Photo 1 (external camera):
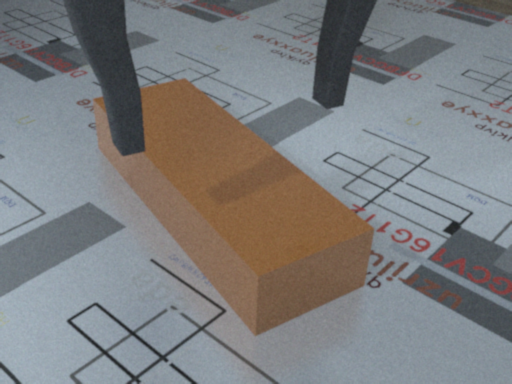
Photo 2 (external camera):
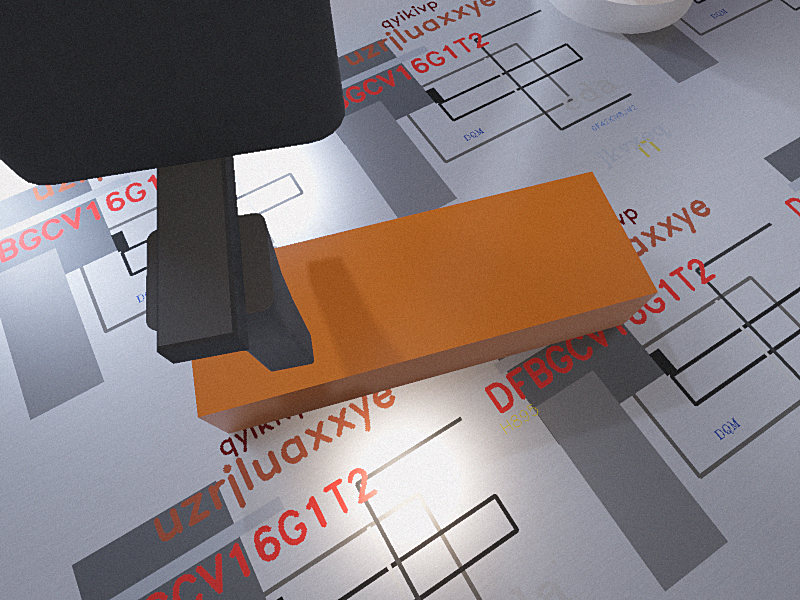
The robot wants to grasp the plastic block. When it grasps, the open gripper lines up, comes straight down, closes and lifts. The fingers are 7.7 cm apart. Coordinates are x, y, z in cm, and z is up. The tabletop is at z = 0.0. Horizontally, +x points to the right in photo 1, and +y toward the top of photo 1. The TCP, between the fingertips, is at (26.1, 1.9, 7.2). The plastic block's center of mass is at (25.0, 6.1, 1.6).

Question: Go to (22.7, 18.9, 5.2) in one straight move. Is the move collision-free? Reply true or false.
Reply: true
